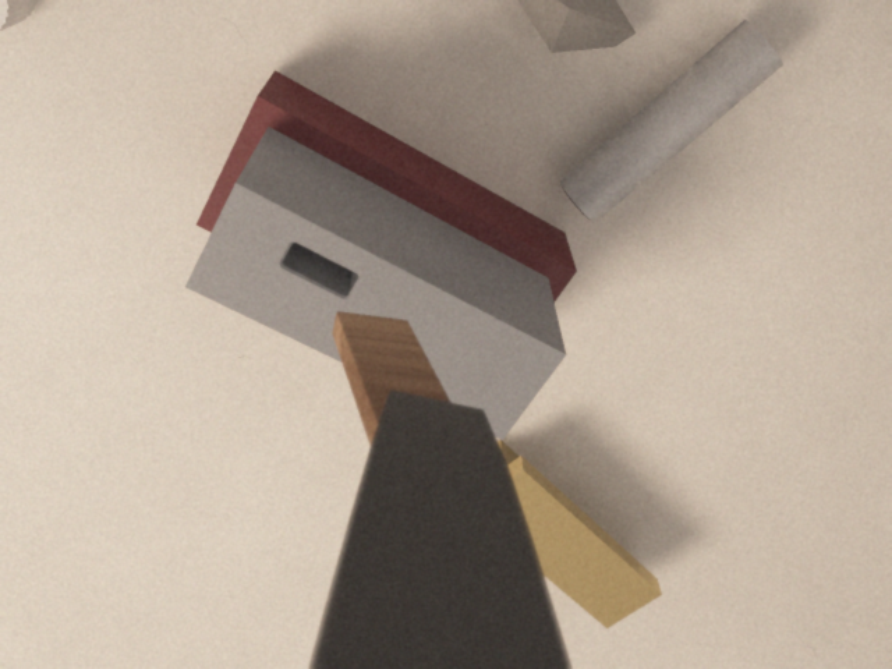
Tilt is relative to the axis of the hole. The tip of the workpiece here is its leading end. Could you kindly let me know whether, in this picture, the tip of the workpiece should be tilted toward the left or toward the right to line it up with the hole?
The tip should be tilted toward the right.
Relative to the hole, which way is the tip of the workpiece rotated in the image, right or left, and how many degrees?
Left, 13 degrees
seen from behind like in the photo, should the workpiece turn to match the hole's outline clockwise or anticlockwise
clockwise
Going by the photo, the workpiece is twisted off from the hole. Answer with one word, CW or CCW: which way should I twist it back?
CW
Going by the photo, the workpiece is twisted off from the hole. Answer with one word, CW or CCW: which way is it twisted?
CCW
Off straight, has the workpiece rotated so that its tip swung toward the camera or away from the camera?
Away from the camera
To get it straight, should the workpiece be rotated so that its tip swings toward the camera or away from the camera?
Toward the camera
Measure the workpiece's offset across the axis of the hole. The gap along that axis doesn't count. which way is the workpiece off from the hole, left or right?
right
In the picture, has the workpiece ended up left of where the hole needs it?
No
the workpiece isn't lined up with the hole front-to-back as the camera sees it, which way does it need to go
forward, toward the camera
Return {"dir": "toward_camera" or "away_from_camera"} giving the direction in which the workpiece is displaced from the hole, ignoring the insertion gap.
{"dir": "away_from_camera"}
